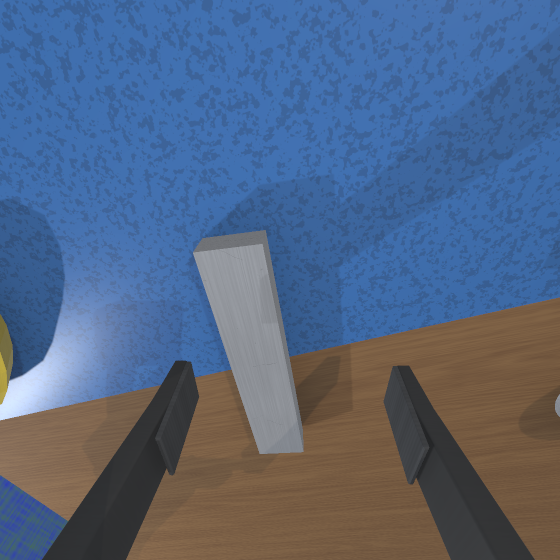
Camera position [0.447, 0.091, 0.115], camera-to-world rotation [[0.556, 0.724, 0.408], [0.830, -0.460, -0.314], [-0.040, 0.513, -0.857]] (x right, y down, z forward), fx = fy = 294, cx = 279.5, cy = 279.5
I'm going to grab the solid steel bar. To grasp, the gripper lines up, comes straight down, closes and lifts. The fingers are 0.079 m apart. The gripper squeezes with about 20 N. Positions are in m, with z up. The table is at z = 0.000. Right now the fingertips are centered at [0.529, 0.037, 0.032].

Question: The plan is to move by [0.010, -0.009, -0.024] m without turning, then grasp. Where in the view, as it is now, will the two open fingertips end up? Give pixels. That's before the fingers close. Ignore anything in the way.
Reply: [208, 358] and [364, 362]

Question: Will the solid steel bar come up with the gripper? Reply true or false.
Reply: true
